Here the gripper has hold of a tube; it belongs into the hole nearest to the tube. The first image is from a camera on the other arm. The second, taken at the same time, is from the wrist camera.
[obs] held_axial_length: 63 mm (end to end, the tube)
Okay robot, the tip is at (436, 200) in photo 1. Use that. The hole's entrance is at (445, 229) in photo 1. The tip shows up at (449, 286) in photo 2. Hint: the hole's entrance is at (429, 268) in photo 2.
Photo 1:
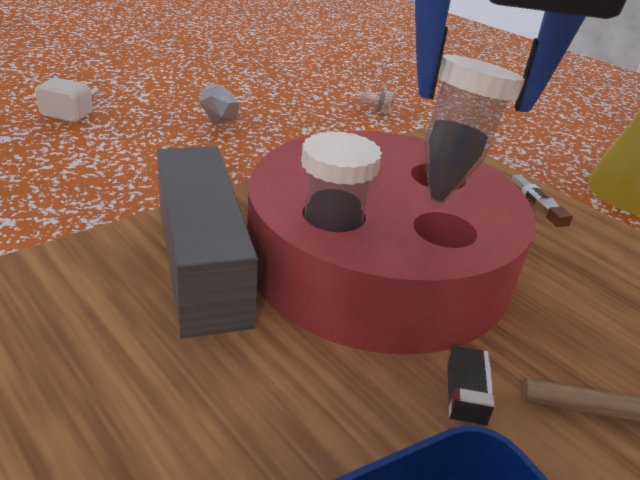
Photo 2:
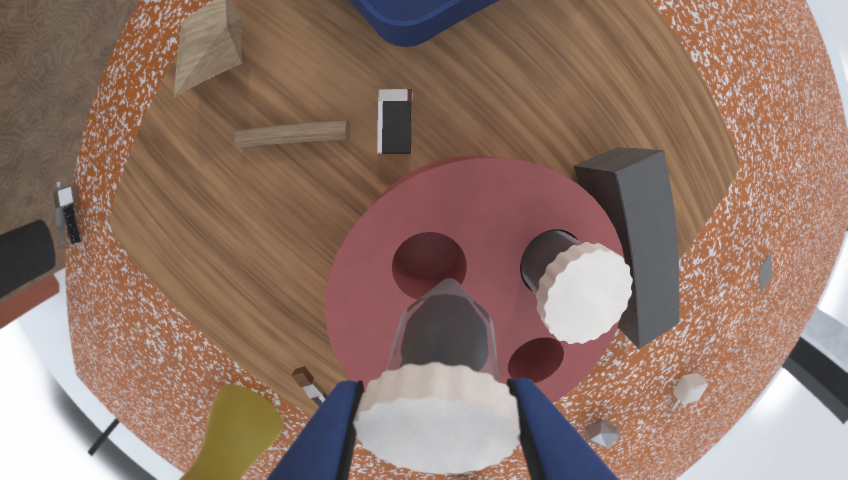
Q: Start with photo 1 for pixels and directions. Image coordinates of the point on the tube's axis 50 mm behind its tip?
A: (473, 96)
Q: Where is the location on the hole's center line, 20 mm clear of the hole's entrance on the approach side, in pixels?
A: (454, 193)
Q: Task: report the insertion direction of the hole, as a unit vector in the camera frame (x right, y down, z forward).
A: [-0.09, 0.82, 0.57]
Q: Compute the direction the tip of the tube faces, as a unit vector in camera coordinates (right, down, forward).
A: [-0.23, 0.86, 0.45]
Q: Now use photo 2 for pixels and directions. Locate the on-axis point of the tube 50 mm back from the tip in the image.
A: (440, 398)
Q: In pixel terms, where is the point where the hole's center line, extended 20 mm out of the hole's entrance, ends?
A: (431, 289)
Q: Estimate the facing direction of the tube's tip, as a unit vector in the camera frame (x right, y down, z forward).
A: [0.12, -0.42, 0.90]
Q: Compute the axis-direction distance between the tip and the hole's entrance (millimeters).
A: 14.2 mm
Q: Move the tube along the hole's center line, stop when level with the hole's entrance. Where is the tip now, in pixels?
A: (446, 271)
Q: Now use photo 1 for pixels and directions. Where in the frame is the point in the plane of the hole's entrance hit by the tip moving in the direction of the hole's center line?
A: (430, 225)
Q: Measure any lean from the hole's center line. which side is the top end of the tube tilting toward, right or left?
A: right
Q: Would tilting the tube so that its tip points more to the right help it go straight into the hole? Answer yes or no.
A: yes
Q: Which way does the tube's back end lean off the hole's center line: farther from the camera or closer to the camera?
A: Farther
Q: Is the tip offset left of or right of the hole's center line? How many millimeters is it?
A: Left, 7.1 mm
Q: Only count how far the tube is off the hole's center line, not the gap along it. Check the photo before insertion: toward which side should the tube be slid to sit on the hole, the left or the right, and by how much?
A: The right, 7.1 mm
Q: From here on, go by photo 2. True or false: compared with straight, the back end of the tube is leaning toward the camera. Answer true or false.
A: false
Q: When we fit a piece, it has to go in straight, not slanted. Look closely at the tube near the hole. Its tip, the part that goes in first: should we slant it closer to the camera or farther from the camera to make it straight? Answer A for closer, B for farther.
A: B
